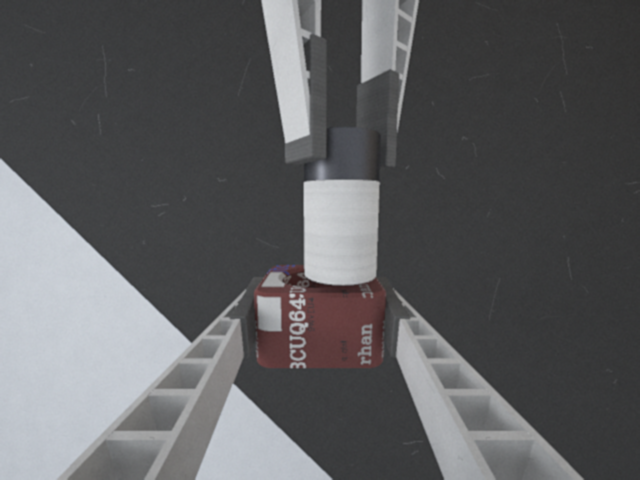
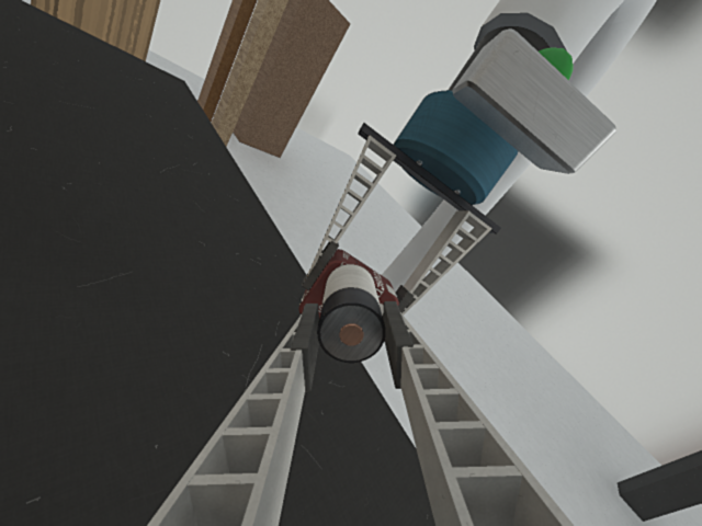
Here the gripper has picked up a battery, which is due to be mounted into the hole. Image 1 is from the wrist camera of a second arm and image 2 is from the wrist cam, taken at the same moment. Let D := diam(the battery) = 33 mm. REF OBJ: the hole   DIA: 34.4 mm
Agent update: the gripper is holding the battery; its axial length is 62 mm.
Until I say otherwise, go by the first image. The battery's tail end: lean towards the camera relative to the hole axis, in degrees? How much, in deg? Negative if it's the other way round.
0.0
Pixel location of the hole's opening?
[314, 275]
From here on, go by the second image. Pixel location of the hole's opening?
[351, 310]
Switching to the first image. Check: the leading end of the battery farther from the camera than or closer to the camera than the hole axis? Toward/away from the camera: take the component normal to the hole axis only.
closer
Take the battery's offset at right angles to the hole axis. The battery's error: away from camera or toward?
Toward the camera.
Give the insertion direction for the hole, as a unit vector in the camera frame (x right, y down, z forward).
[0.00, 0.99, 0.15]
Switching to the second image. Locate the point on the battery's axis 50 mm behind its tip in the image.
[351, 322]
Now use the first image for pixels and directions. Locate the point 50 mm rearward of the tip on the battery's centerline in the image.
[341, 163]
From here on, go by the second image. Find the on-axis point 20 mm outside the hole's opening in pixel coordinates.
[351, 324]
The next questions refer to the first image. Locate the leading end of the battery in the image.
[340, 273]
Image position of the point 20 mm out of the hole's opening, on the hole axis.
[314, 238]
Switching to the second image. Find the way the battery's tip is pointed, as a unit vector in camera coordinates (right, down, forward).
[-0.01, -0.28, 0.96]
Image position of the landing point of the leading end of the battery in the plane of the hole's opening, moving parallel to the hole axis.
[350, 284]
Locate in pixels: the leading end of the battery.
[350, 287]
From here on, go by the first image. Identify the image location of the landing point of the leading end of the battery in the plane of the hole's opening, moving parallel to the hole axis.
[339, 286]
